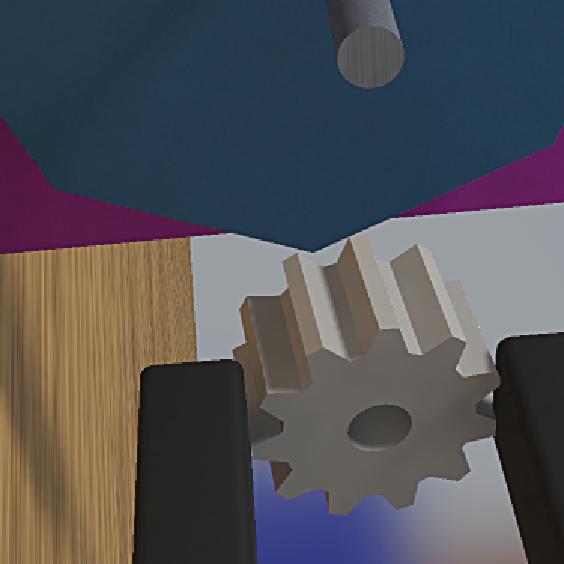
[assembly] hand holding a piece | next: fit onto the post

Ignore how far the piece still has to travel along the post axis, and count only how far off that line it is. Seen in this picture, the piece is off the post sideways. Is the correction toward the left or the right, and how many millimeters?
Toward the right, 8.2 mm
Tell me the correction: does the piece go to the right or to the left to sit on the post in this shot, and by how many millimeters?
To the right, 8.2 millimeters
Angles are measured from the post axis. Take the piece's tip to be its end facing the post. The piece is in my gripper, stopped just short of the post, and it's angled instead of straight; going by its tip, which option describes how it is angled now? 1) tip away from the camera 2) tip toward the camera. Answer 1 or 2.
2
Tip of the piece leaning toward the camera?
Yes
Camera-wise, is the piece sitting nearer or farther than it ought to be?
farther
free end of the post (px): (370, 57)
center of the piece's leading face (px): (351, 333)
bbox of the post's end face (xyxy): [337, 25, 403, 88]
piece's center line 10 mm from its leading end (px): (367, 388)
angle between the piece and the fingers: 6 degrees
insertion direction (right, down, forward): [-0.10, -0.64, 0.76]
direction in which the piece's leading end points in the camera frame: [-0.19, -0.67, 0.71]
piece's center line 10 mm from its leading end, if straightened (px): (359, 385)
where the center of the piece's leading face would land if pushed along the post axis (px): (349, 324)
